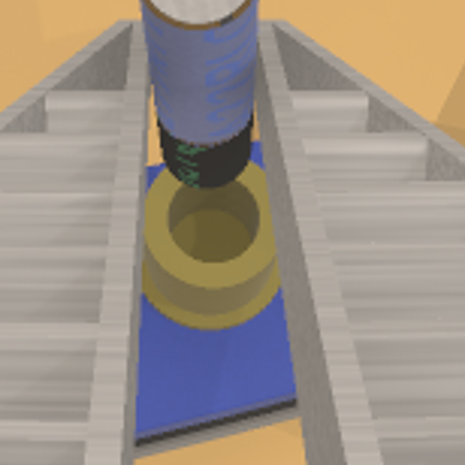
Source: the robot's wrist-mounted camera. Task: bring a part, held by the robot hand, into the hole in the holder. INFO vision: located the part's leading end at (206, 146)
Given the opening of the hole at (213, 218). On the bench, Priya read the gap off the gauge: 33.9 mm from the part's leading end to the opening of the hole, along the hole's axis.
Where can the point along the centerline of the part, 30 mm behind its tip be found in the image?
(201, 40)

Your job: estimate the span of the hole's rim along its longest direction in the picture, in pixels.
93 px

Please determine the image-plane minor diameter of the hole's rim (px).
88 px

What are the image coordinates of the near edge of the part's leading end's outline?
(202, 188)

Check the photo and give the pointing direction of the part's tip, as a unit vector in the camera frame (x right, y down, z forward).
[0.04, 0.39, 0.92]

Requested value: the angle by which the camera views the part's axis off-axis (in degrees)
20°

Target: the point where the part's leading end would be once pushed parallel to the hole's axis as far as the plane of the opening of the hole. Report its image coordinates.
(201, 223)

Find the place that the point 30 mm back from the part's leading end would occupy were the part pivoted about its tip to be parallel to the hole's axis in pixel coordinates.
(213, 45)

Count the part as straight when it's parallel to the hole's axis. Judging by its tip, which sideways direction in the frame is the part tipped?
Right

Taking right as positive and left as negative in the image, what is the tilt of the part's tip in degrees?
2°

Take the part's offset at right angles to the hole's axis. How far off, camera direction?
1.0 mm too close to the camera.
